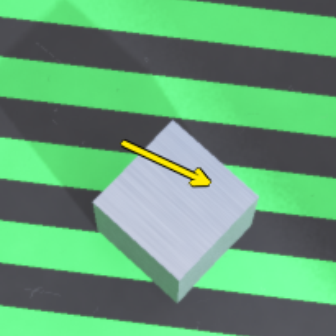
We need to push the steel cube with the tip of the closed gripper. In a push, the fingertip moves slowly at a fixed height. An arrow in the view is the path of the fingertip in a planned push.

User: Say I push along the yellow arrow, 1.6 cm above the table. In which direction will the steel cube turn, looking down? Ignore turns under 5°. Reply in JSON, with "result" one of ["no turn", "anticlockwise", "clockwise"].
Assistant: {"result": "clockwise"}

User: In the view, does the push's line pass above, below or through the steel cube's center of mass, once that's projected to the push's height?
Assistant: Above it

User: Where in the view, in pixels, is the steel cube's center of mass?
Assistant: (175, 214)

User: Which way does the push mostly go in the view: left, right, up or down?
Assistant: right

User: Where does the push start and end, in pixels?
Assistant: From (123, 143) to (207, 182)
